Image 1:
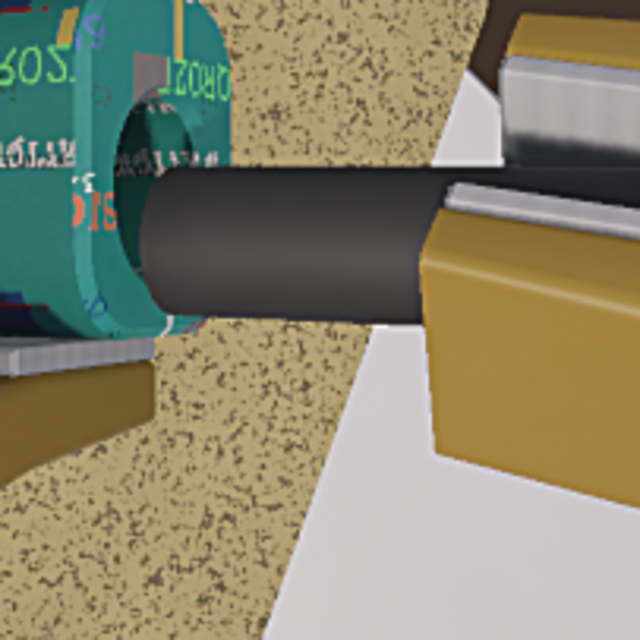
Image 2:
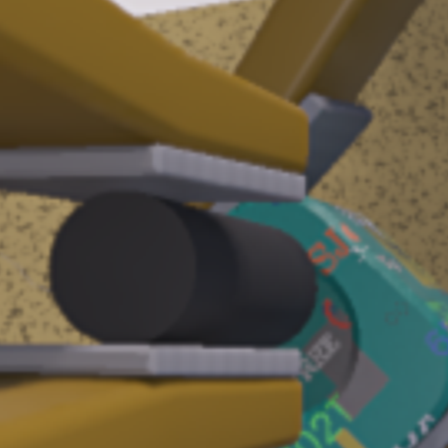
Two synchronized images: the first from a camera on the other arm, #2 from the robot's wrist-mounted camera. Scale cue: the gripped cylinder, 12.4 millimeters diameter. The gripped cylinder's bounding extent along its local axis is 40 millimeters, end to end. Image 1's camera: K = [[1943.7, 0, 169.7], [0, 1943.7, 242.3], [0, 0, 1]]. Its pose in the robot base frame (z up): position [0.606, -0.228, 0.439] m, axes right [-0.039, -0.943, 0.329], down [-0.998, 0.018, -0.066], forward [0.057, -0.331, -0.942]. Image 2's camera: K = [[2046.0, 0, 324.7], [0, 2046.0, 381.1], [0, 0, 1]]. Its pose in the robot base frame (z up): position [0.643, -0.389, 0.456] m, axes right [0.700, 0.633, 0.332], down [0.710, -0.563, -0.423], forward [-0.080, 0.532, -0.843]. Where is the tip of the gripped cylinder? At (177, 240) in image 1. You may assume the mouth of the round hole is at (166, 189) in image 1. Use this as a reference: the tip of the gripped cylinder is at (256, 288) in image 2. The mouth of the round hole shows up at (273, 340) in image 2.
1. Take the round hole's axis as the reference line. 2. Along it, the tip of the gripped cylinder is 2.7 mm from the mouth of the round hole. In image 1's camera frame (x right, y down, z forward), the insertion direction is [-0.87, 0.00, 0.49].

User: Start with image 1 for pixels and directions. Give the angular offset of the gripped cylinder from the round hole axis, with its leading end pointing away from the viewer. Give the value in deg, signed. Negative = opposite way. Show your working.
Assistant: Leading end at (177, 240)
20 mm back along its center line: (404, 246)
If it were straight, that would be at (403, 240)
The difference has a component of 1.0 px away from the viewer
At about 4.96 px/mm, that's 1.0 / 4.96 = 0.2 mm
Its back end leans asin(0.2 / 20) = 1° that way, so its leading end points toward the viewer
Final answer: -1
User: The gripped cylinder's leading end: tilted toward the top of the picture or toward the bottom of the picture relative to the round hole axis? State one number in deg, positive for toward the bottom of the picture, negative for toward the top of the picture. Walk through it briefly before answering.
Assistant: Leading end at (177, 240)
20 mm back along its center line: (404, 246)
If it were straight, that would be at (403, 240)
The difference has a component of 5.9 px toward the bottom of the picture
At about 12.93 px/mm, that's 5.9 / 12.93 = 0.5 mm
Its back end leans asin(0.5 / 20) = 1° that way, so its leading end points toward the top of the picture
Final answer: -1
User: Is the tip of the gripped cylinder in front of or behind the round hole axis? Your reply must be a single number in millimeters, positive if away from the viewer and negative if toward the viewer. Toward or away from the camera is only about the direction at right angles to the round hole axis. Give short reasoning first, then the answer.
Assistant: Image 1: leading end at (177, 240), round hole at (166, 189)
Image 2: leading end at (256, 288), round hole at (273, 340)
Let g be the gap along the axis, d the offset away from image 1's camera, and s the offset downward in image 1
s ≈ 4.2 mm
In image 1 it looks 0.8 mm out along the axis: 0.87 g + 0.49 d - 0.01 s = 0.8
In image 2 it looks -5.1 mm across the axis (down is positive): 0.76 d - 0.65 s = -5.1
Solving: g = 2.7 mm, d = -3.1 mm
Final answer: -3.1
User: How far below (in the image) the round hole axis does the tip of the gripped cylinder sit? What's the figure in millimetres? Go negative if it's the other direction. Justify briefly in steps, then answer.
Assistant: Leading end at (177, 240), round hole at (166, 189)
Gap along the axis ≈ 2.7 mm
Pushed straight in, it lands at (148, 240)
Its miss has a component of 50.7 px toward the bottom of the picture
Scale that way ≈ 11.96 px/mm
Offset = 50.7 / 11.96 = 4.2 mm
Final answer: +4.2
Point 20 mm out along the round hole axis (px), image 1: (386, 186)
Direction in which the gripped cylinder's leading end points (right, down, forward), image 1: [-0.88, -0.02, 0.48]
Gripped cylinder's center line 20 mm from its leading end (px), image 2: (195, 279)
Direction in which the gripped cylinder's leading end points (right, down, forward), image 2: [0.24, 0.00, 0.97]
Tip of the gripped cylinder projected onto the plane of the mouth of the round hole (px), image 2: (263, 288)
